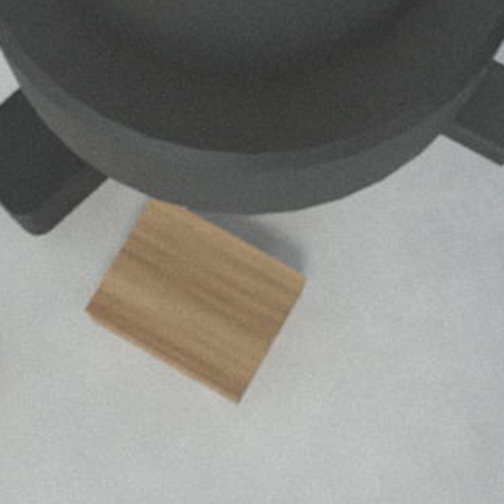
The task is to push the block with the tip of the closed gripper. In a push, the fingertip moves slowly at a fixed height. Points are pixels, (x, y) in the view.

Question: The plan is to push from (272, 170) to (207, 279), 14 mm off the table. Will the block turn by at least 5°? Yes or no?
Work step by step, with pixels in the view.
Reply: In the view, it goes mostly down.
The center of mass is at (197, 301). Projected to the push's height, it's at (196, 297).
The push's line passes through the center of mass.
Pushing down, through the center of mass, slides it with almost no turn.
Answer: No
